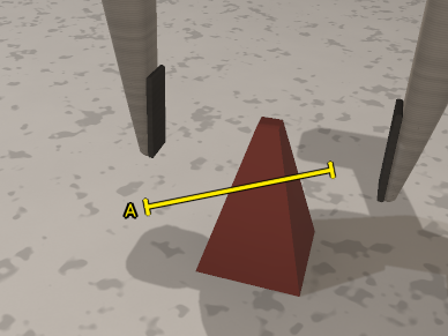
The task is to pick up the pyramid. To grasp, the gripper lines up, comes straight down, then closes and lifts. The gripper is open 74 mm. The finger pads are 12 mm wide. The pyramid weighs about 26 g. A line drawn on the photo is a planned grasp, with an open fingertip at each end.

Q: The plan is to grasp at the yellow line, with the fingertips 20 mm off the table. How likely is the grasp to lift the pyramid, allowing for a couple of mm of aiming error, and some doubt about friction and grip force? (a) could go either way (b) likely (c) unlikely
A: c
